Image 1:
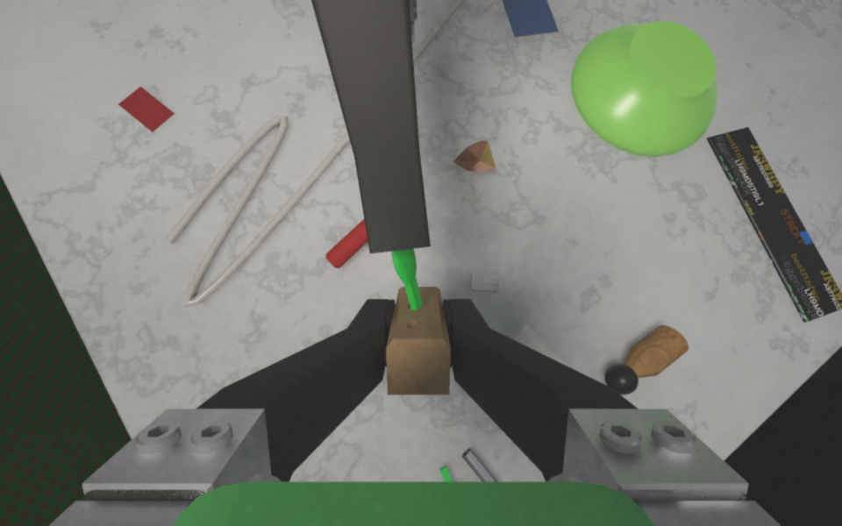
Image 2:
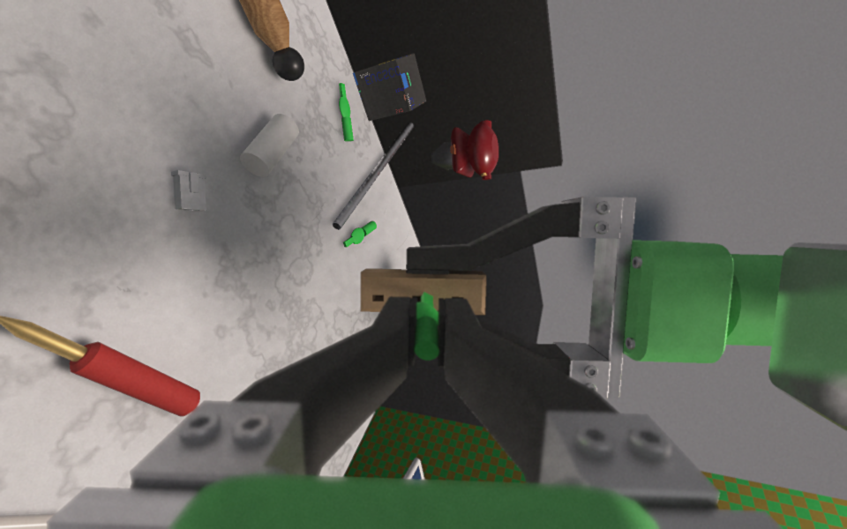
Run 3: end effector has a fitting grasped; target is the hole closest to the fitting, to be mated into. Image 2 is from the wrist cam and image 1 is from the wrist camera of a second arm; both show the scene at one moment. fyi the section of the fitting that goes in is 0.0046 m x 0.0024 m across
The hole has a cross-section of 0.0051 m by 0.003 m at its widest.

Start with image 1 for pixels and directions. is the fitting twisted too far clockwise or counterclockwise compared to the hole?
clockwise
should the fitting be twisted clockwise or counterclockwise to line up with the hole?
counterclockwise
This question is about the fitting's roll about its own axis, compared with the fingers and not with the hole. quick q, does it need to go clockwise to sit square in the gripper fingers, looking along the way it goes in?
no
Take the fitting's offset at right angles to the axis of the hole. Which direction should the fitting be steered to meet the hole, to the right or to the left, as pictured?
It should be steered to the left.
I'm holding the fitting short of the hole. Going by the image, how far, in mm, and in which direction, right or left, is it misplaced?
1.6 mm, right
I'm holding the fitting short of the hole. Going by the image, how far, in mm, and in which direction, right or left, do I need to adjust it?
1.6 mm, left
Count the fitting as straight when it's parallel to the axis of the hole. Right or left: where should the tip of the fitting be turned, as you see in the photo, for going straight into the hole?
left
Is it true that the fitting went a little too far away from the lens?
No
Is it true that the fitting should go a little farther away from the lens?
Yes
